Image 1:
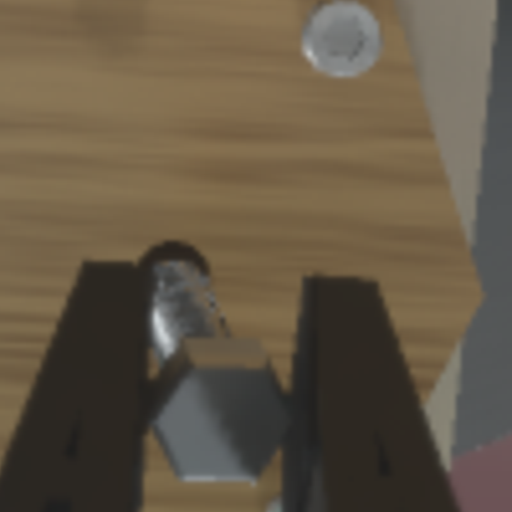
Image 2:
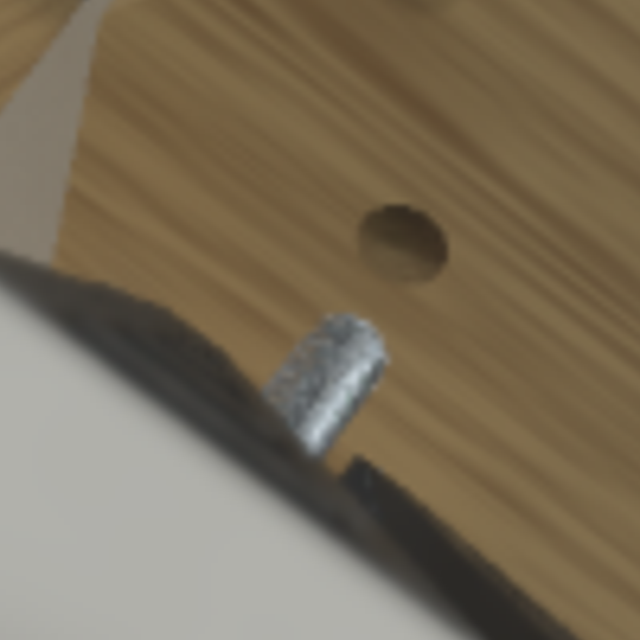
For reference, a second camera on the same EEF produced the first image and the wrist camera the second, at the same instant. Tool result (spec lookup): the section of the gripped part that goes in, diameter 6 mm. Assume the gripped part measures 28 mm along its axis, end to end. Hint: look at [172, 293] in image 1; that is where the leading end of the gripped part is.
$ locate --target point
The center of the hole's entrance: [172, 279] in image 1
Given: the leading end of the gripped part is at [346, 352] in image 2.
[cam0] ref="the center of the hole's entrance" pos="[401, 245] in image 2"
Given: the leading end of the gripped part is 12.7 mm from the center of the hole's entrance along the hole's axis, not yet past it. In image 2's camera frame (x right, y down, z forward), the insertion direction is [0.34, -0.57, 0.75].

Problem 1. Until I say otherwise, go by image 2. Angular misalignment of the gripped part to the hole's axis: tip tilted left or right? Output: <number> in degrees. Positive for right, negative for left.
+6
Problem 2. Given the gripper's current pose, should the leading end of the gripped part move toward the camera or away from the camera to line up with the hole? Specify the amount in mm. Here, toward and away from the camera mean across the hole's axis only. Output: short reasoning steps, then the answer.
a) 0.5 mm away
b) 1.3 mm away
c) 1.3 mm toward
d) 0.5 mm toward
Tip at [346, 352], hole at [401, 245]
Gap along the axis ≈ 12.7 mm
Pushed straight in, it lands at [392, 257]
Its miss has a component of 14.6 px away from the camera
Scale that way ≈ 11.47 px/mm
Offset = 14.6 / 11.47 = 1.3 mm
Final answer: c
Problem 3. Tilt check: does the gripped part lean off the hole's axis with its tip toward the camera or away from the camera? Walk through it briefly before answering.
If it were straight, the gripped part would be seen about 37° from end-on
It's seen about 29° from end-on
Its tail end leans 37 - 29 = 8° toward the camera, so its tip points away from the camera
Final answer: away
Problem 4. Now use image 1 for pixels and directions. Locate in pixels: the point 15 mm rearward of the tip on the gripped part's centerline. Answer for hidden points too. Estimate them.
[197, 357]
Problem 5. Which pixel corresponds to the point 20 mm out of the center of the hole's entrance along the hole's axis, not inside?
[172, 328]
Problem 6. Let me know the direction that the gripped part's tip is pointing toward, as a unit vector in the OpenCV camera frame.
[-0.16, -0.37, 0.92]
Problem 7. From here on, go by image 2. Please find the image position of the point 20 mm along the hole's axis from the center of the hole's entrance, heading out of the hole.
[328, 399]
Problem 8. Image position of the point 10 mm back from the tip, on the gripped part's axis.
[302, 410]
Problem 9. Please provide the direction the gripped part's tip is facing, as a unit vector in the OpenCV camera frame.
[0.38, -0.42, 0.82]
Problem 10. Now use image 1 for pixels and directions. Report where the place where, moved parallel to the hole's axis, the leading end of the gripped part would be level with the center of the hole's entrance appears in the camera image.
[172, 265]
